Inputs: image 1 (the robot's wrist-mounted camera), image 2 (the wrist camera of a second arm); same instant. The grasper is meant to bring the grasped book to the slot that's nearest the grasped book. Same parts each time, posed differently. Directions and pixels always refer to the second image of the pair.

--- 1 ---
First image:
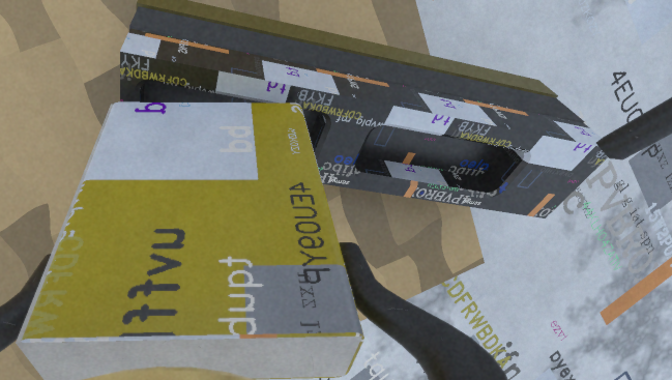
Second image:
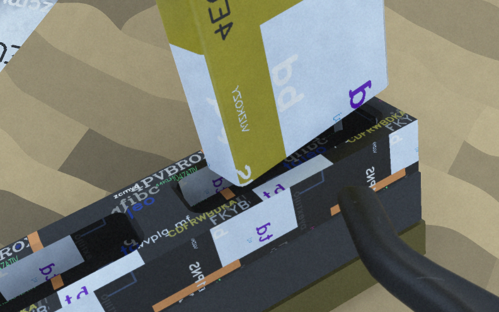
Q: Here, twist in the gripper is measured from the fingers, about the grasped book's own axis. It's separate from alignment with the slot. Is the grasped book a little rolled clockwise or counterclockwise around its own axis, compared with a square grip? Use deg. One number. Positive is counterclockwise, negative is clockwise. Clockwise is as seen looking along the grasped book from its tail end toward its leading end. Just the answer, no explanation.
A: -2
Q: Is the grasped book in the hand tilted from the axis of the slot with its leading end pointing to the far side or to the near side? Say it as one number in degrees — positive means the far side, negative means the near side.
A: 0
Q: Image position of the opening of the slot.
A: (276, 148)
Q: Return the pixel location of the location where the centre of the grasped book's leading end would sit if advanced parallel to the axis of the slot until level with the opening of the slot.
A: (302, 138)
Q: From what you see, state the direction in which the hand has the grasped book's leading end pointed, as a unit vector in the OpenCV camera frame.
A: [0.25, 0.75, 0.61]
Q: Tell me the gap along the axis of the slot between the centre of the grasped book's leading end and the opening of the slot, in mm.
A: 6

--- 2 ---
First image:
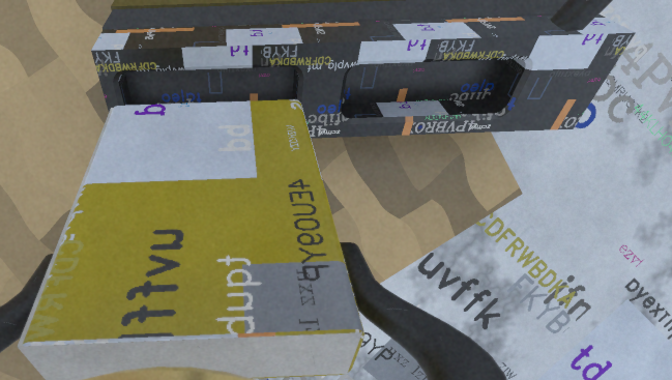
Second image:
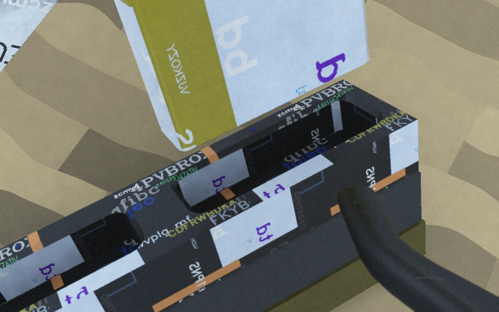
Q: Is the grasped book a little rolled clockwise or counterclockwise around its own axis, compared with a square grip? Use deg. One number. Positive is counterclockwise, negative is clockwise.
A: 0
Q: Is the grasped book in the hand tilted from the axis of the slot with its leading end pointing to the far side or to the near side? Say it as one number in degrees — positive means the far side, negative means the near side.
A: 0
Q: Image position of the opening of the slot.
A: (276, 148)
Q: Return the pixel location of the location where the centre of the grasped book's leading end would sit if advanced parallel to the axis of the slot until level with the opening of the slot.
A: (276, 148)
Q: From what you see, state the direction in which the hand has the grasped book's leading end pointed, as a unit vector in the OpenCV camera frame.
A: [0.25, 0.75, 0.61]
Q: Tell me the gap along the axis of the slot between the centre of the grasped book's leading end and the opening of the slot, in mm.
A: 24
